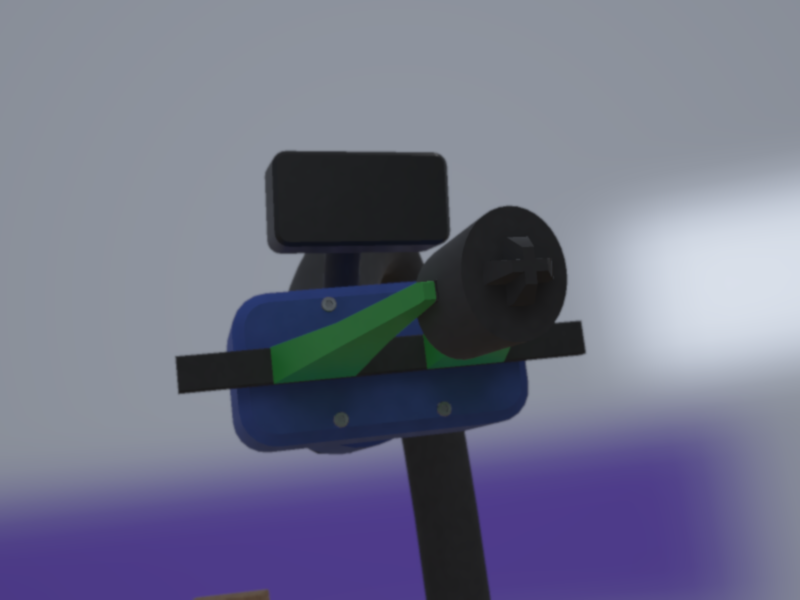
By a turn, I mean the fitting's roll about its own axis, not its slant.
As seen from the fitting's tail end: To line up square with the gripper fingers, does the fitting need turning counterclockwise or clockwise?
clockwise

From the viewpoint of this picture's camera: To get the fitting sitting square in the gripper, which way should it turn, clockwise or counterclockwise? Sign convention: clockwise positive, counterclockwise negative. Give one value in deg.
-2
